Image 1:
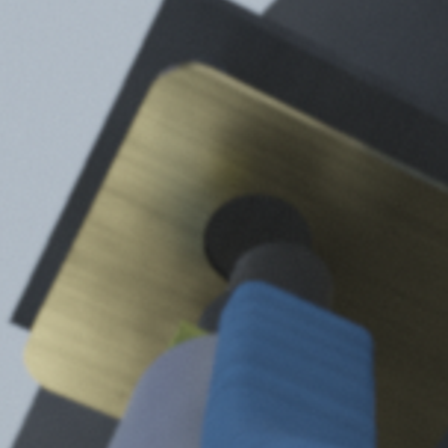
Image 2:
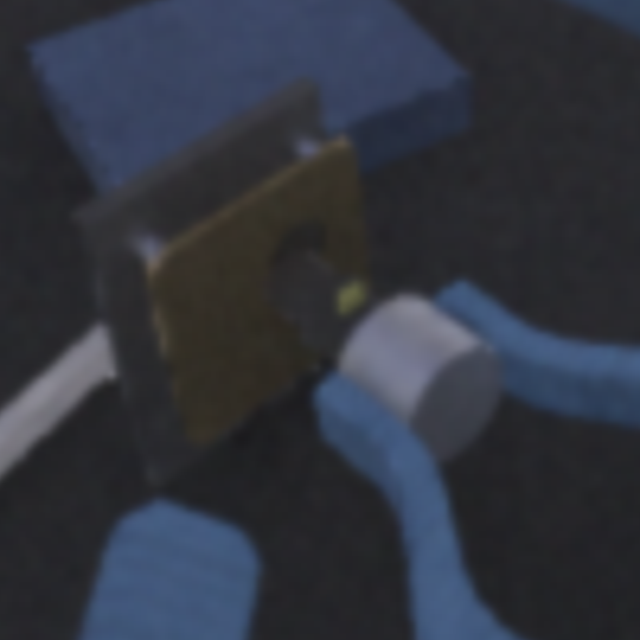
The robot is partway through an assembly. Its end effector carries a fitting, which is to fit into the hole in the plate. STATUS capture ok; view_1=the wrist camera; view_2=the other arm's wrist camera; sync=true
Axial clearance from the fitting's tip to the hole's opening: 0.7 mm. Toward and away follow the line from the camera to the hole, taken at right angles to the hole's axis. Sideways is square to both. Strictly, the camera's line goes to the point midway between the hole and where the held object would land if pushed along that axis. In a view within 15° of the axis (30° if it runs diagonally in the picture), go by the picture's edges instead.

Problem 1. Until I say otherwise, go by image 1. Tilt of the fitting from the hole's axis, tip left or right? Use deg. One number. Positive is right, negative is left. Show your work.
Tip at [283, 286]
10 mm back along its center line: [270, 330]
If it were straight, that would be at [279, 333]
The difference has a component of 8.4 px left
At about 9.08 px/mm, that's 8.4 / 9.08 = 0.9 mm
Its back end leans asin(0.9 / 10) = 5° that way, so its tip points right
Answer: 5
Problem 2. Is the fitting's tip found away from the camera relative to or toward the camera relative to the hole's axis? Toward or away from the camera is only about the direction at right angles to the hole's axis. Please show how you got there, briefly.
Image 1: tip at [283, 286], hole at [257, 243]
Image 2: tip at [290, 279], hole at [298, 249]
Let g be the gap along the axis, d the offset away from image 1's camera, and s the offset to the right in image 1
s ≈ 3.6 mm
In image 1 it looks 4.6 mm out along the axis: 0.48 g + 0.88 d - 0.02 s = 4.6
In image 2 it looks 2.3 mm out along the axis: 0.8 g - 0.08 d + 0.59 s = 2.3
Solving: g = 0.7 mm, d = 4.9 mm
Answer: away
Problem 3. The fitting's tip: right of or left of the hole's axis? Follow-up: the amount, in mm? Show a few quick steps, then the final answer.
Tip at [283, 286], hole at [257, 243]
Gap along the axis ≈ 0.7 mm
Pushed straight in, it lands at [283, 283]
Its miss has a component of 30.4 px right
Scale that way ≈ 8.56 px/mm
Offset = 30.4 / 8.56 = 3.6 mm
Answer: right, 3.6 mm
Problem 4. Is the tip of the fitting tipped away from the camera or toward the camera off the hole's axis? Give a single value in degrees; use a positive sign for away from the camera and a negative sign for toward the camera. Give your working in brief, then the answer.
Tip at [283, 286]
10 mm back along its center line: [270, 330]
If it were straight, that would be at [279, 333]
The difference has a component of 0.9 px toward the camera
At about 7.72 px/mm, that's 0.9 / 7.72 = 0.1 mm
Its back end leans asin(0.1 / 10) = 1° that way, so its tip points away from the camera
Answer: 1
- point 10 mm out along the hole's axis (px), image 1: [251, 287]
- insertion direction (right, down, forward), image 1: [0.00, -0.46, 0.89]
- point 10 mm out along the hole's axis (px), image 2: [332, 275]
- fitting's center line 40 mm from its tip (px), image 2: [428, 384]
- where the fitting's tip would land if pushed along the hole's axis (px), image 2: [287, 277]
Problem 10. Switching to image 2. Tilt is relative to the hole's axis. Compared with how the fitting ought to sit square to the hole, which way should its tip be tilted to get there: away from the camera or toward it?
Toward it
